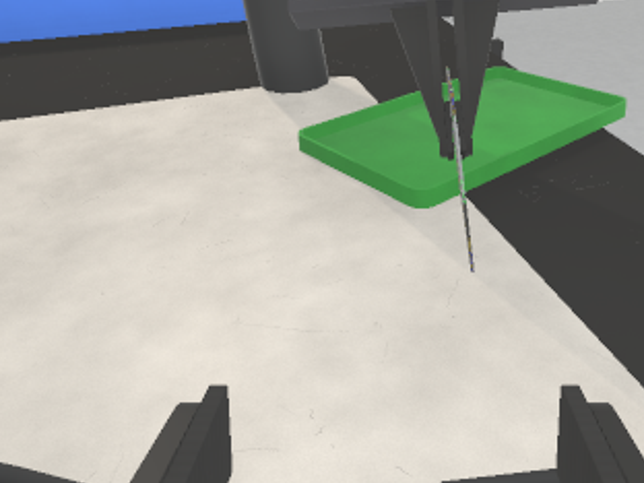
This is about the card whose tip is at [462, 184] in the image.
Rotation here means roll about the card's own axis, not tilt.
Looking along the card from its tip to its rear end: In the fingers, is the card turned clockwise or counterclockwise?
counterclockwise
